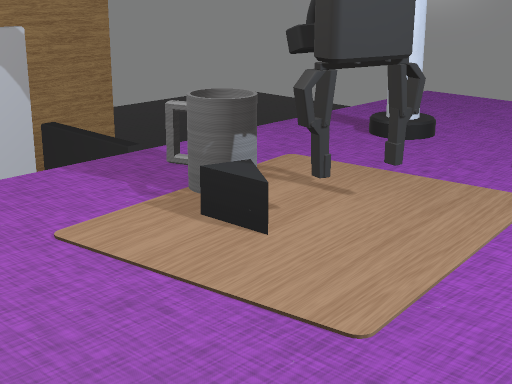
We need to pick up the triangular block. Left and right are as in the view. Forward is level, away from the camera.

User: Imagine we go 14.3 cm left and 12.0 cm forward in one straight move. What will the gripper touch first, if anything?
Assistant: The mug
